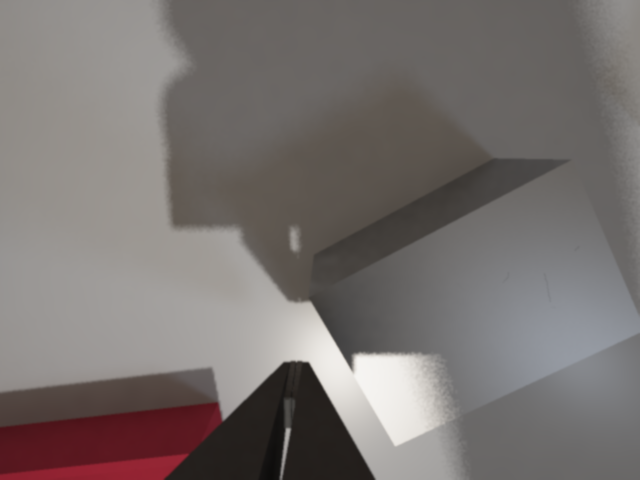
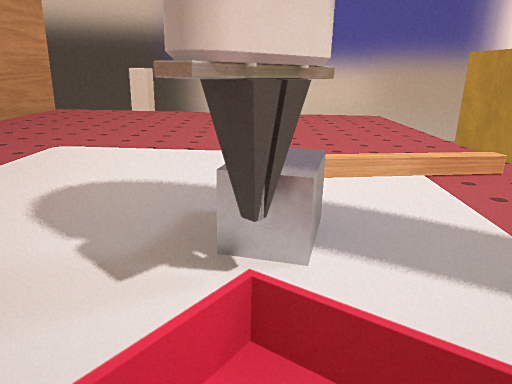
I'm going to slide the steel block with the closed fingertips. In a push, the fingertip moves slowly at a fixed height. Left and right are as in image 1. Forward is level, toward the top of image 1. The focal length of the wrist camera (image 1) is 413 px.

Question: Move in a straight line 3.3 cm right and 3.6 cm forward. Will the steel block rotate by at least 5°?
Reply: Yes

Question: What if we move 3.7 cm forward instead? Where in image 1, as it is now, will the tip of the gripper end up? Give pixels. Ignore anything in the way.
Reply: (295, 265)

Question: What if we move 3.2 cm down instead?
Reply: (302, 332)

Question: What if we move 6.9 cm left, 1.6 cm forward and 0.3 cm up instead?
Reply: (79, 330)

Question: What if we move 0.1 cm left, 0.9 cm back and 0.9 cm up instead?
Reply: (291, 413)
